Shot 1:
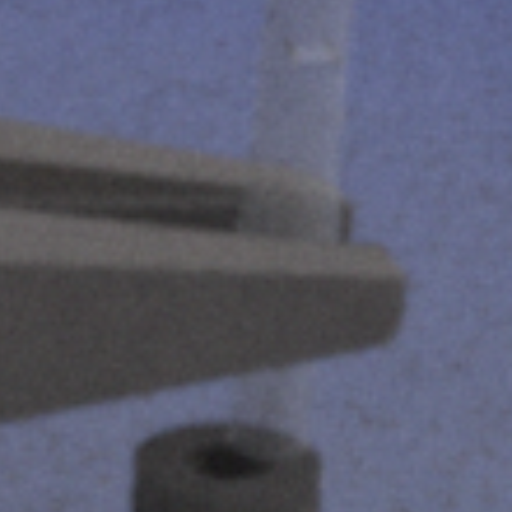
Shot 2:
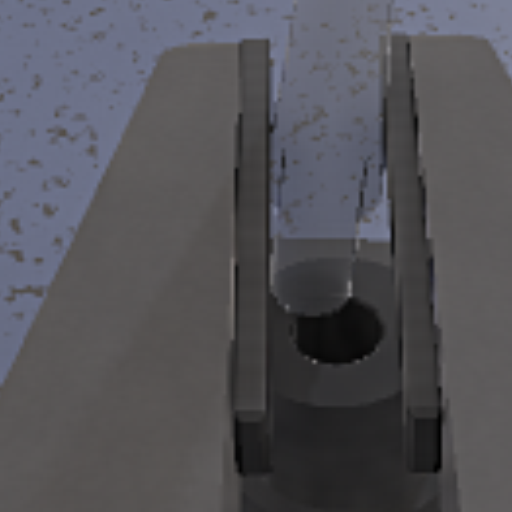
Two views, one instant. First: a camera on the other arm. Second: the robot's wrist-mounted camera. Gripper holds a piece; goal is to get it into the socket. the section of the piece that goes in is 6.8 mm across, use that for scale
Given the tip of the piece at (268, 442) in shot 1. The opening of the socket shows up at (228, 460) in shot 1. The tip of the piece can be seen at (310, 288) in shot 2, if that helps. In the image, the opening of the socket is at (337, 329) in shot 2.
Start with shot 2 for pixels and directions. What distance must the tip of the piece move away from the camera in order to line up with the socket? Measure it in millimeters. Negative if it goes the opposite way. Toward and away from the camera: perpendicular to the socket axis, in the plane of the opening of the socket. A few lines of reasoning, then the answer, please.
Shot 2: lower end at (310, 288), socket at (337, 329)
Shot 1: lower end at (268, 442), socket at (228, 460)
Let g be the gap along the axis, d the offset away from shot 2's camera, and s the offset to the right in shot 2
s ≈ -2.1 mm
In shot 2 it looks 3.4 mm out along the axis: 0.69 g + 0.72 d + 0.01 s = 3.4
In shot 1 it looks 3.5 mm across the axis (right is positive): 0.96 d + 0.27 s = 3.5
Solving: g = 0.5 mm, d = 4.2 mm
Final answer: -4.2
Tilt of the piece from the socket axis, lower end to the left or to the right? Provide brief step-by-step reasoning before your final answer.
Lower end at (310, 288)
20 mm back along its center line: (331, 104)
If it were straight, that would be at (302, 105)
The difference has a component of 29.6 px to the right
At about 13.03 px/mm, that's 29.6 / 13.03 = 2.3 mm
Its top leans asin(2.3 / 20) = 7° that way, so its lower end points to the left
Final answer: left
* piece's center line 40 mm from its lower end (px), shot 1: (307, 23)
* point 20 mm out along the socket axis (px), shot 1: (237, 247)
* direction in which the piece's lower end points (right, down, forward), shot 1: [-0.10, 0.83, 0.55]
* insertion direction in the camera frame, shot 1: [-0.06, 0.89, 0.46]
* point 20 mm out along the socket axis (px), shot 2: (331, 145)
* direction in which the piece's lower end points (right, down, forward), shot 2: [-0.04, 0.77, 0.64]
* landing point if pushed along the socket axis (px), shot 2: (310, 292)
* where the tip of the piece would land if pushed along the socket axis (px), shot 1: (268, 447)
